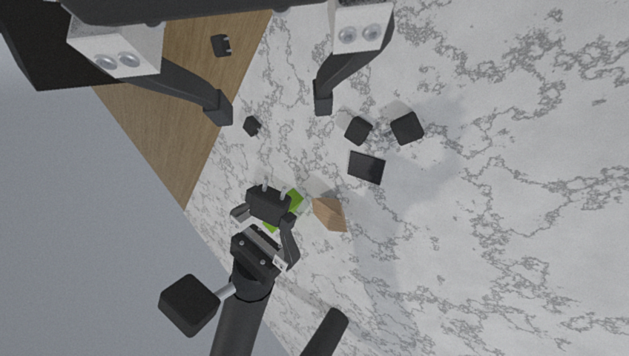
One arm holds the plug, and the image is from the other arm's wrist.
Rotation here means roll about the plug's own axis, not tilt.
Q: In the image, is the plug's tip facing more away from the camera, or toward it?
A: toward

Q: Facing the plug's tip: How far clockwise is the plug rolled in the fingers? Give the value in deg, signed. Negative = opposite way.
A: -15

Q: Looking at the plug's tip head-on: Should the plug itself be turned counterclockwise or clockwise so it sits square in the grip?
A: clockwise

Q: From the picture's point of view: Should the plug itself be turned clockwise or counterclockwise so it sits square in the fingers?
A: clockwise
